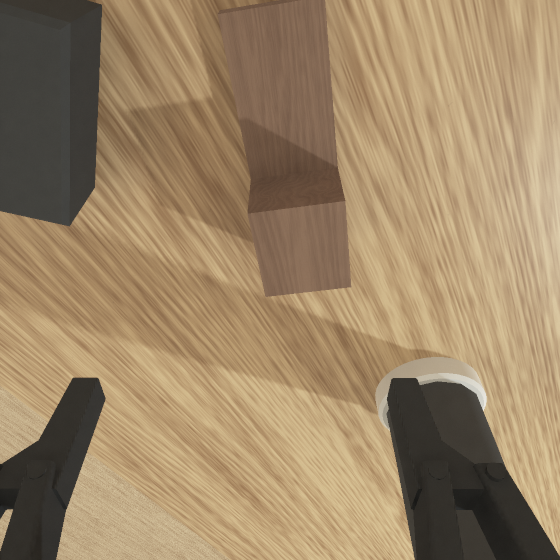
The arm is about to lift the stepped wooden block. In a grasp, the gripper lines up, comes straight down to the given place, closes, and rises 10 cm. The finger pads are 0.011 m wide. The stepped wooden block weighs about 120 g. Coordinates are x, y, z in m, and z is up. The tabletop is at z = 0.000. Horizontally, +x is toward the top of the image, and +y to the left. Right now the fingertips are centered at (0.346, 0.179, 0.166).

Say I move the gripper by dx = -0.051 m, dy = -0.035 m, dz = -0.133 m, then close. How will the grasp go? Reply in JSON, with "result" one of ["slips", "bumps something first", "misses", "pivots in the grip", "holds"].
{"result": "holds"}

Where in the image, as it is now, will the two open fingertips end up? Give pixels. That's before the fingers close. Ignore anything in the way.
(242, 266) and (393, 267)

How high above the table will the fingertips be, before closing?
0.033 m

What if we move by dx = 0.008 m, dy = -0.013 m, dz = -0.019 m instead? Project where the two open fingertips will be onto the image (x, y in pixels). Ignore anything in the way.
(151, 329) and (420, 330)

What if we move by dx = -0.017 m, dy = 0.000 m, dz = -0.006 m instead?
(118, 406) and (379, 406)
